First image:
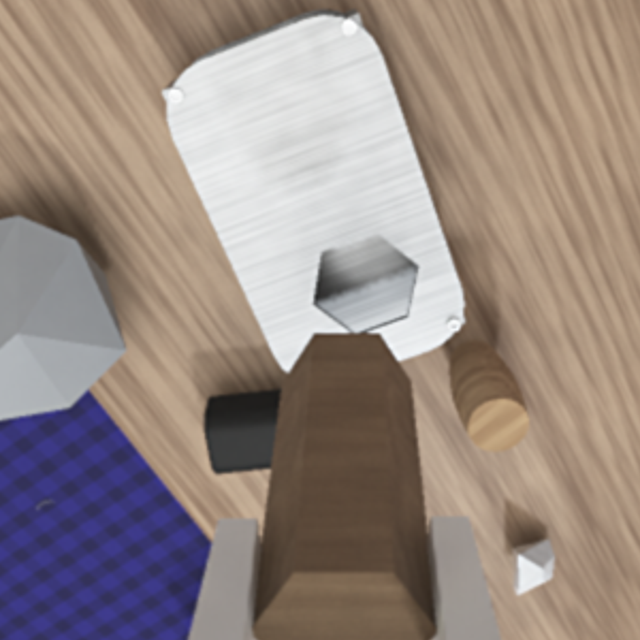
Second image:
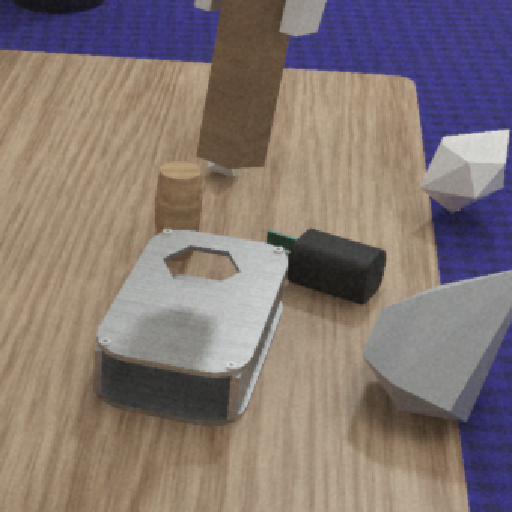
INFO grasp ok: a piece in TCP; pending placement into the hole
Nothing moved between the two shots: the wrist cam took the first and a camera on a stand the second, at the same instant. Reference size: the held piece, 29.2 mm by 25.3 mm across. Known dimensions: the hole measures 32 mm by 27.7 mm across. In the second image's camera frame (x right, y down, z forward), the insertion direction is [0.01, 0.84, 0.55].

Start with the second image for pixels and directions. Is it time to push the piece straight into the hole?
Not yet. Tilt the piece's back end 5° left and 3° to the near side, pivoting on its tip. Turn it 20° counterclockwise, as seen from its back end. Move the piece 0.8 cm left and 0.1 cm to the far side. Then push it straight in.
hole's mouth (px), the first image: [365, 285]
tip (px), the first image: [347, 381]
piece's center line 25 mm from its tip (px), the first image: [346, 451]
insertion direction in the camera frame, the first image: [-0.06, -0.41, 0.91]
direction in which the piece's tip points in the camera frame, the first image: [-0.01, -0.49, 0.87]
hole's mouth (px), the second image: [201, 265]
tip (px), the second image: [230, 154]
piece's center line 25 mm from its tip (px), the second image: [242, 90]
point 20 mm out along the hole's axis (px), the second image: [204, 220]
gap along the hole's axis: 5.0 cm
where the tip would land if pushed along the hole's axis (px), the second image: [221, 267]
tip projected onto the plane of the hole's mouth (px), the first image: [339, 296]
